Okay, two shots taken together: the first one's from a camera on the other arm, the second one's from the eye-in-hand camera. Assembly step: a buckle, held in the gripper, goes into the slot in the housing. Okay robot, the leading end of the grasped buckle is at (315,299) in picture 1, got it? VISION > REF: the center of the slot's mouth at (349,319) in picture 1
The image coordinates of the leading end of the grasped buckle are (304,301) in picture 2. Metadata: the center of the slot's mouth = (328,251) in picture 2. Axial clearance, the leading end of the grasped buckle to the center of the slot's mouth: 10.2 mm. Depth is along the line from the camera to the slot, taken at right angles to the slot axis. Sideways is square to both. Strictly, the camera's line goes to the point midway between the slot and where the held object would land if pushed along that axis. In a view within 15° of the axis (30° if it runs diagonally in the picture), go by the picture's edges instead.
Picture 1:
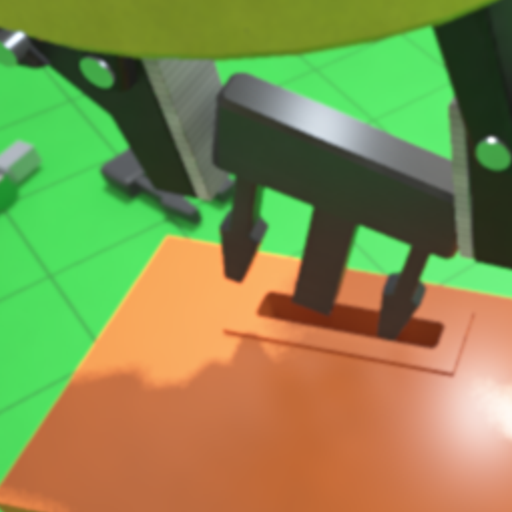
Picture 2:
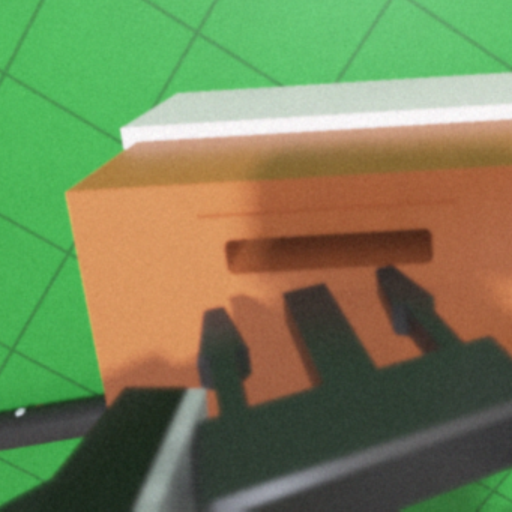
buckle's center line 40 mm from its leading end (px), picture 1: (353,154)
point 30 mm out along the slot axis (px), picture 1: (323,213)
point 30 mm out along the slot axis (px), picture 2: (313,346)
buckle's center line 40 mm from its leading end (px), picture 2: (385,459)
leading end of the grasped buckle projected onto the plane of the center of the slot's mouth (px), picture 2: (310,273)
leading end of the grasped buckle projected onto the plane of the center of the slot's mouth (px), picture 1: (324,332)

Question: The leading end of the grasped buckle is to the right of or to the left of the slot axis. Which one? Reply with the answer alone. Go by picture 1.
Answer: left

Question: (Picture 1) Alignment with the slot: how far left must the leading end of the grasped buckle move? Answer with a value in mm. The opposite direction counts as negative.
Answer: -5.5

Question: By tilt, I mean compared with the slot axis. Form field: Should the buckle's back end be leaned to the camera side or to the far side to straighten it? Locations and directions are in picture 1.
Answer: The back end should be leaned 9° to the far side.

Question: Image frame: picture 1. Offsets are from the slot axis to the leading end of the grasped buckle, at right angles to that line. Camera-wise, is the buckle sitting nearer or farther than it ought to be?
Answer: nearer

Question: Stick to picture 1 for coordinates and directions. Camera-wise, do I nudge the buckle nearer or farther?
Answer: farther

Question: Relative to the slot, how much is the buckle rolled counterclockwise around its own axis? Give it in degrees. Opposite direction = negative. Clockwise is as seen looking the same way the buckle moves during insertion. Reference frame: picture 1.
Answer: 1

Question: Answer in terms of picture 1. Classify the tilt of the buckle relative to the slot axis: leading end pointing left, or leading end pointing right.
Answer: left

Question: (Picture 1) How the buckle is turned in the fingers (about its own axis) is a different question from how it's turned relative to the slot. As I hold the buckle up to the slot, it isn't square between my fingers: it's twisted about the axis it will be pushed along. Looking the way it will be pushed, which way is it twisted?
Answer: Counterclockwise

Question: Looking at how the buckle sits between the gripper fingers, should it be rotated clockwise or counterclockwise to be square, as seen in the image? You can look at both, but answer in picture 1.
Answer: Clockwise

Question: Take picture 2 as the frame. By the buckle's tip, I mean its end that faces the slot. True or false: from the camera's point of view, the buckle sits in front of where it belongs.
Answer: False
